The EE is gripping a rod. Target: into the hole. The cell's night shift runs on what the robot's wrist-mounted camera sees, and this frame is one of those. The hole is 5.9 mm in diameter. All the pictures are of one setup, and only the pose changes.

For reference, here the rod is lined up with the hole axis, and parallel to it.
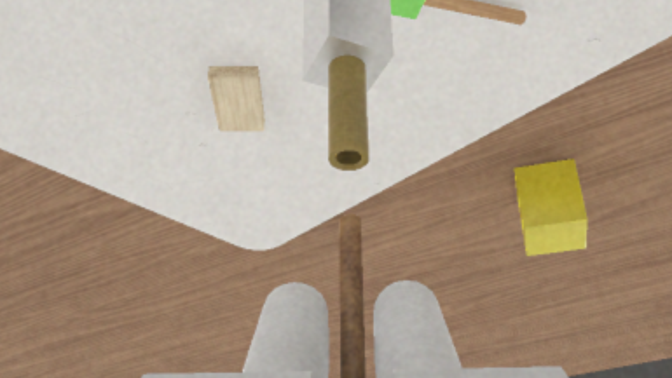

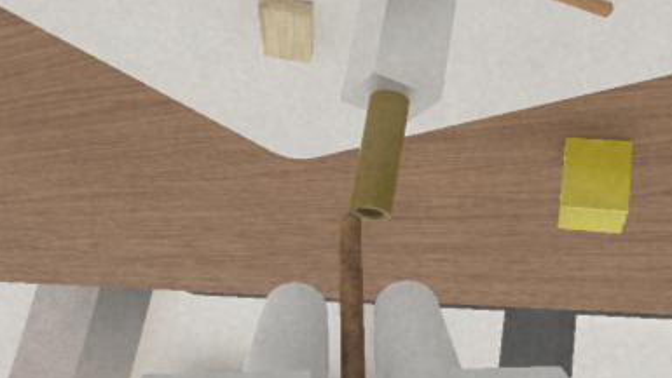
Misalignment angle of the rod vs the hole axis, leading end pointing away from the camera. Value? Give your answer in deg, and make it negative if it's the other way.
13.2
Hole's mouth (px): (369, 213)
